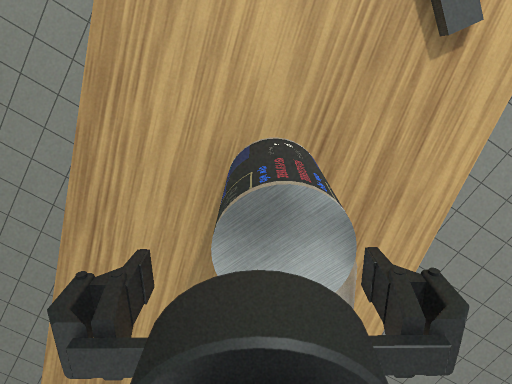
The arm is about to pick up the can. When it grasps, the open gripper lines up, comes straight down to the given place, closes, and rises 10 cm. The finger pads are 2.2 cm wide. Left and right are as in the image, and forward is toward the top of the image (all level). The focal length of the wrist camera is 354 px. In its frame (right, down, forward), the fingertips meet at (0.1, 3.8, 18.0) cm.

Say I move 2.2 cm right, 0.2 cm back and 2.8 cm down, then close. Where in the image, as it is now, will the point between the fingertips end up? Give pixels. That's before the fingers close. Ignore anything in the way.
(295, 243)

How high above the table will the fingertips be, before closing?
8.4 cm

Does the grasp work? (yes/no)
yes

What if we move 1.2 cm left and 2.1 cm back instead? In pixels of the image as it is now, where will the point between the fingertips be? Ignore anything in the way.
(235, 301)

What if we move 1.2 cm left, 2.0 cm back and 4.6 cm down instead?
(239, 255)
